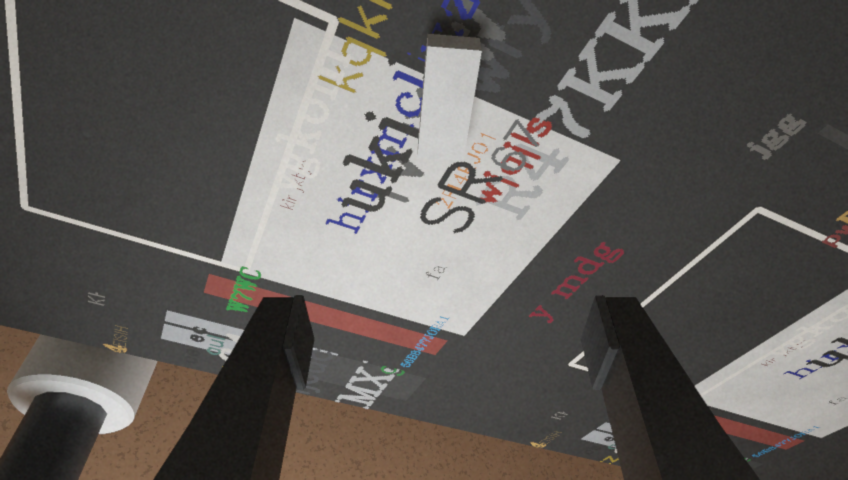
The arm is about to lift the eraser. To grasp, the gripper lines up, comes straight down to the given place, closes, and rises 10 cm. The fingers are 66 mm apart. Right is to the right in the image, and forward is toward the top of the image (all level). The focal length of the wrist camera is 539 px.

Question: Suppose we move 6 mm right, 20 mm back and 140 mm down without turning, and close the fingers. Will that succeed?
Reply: Yes

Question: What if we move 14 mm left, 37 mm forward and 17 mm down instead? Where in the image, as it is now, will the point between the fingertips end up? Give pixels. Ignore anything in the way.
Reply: (386, 147)

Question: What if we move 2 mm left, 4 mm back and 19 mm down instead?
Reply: (436, 270)

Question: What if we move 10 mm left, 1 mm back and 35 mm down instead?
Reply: (410, 219)

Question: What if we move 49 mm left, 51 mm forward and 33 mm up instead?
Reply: (87, 277)

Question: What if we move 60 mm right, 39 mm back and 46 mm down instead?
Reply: (613, 278)

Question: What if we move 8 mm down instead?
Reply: (447, 292)

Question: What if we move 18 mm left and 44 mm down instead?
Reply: (383, 198)

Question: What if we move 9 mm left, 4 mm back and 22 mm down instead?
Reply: (412, 259)
